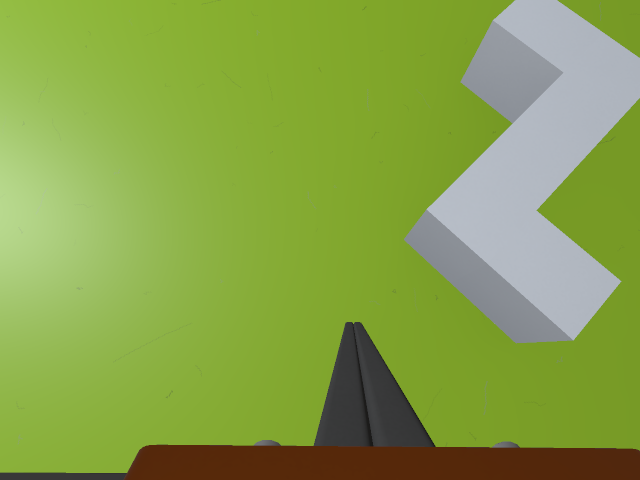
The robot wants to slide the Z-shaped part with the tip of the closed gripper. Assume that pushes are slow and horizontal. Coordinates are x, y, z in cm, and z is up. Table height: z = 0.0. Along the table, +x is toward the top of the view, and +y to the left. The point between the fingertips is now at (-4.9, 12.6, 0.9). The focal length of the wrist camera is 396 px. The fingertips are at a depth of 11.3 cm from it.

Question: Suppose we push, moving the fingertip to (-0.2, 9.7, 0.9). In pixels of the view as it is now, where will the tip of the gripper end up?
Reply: (441, 183)

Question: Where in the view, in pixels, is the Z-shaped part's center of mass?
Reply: (524, 161)

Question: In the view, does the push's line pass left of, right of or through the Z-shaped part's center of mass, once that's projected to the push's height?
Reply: Left of it

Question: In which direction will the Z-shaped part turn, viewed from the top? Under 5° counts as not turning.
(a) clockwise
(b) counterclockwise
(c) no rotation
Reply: a

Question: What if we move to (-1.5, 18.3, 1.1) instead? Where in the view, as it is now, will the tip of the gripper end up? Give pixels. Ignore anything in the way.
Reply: (162, 220)
